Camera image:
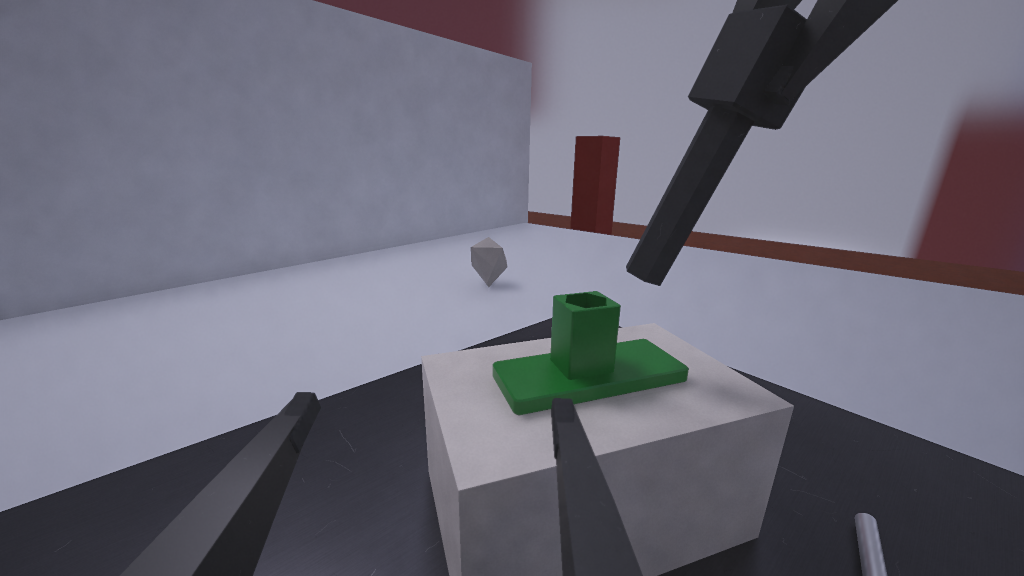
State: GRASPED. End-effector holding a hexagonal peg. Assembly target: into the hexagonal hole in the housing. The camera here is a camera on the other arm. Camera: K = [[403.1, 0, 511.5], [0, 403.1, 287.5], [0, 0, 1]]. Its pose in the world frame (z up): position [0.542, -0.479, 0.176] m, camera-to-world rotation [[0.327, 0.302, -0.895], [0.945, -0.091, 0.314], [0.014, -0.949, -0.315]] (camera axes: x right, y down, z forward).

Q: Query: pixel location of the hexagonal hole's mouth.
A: (586, 300)
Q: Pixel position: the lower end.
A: (642, 276)
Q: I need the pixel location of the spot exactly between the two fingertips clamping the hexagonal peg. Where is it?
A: (741, 96)
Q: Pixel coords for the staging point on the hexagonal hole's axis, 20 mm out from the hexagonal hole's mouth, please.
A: (589, 256)
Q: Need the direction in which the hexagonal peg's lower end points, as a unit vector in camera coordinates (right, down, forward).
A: [-0.36, 0.86, 0.37]
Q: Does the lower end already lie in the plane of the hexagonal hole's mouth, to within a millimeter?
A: No
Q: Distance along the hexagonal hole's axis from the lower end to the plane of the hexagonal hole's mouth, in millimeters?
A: 9 mm
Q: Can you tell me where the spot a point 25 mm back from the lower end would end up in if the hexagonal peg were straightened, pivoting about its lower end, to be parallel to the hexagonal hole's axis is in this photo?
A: (649, 220)
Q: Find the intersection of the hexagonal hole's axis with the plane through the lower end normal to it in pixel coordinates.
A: (587, 280)
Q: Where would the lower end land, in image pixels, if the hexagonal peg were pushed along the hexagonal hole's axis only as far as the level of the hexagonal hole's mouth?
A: (640, 295)
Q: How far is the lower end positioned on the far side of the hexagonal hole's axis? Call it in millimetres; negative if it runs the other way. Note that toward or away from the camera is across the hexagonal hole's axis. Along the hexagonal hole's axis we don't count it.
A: 14
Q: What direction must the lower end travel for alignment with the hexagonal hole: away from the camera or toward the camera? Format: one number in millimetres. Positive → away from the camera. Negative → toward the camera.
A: -14
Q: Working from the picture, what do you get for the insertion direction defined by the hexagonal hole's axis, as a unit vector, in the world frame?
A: [0.00, 0.00, -1.00]
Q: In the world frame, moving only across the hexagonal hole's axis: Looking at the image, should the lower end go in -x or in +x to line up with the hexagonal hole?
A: -x
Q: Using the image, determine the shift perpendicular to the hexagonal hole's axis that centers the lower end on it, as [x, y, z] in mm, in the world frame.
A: [-1.7, -27.2, 0.0]
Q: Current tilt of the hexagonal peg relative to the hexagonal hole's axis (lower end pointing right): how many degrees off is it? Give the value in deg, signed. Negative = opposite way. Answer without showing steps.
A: -21
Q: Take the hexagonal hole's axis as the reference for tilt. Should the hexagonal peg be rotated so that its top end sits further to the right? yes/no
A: no
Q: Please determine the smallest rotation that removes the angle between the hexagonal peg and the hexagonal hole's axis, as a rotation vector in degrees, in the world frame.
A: [18, -11, 0]
